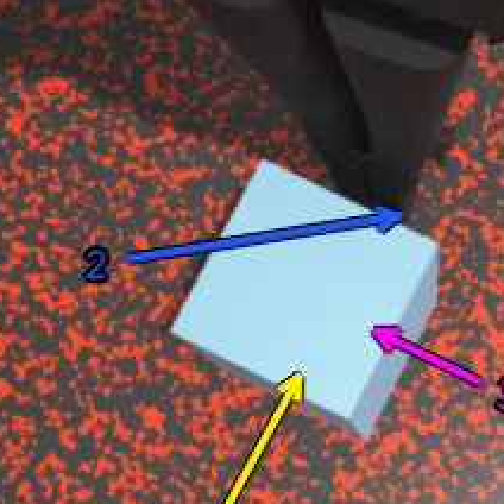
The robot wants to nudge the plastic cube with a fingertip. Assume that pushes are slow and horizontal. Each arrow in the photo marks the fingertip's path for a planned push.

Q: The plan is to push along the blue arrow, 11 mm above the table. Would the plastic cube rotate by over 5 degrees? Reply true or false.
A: true
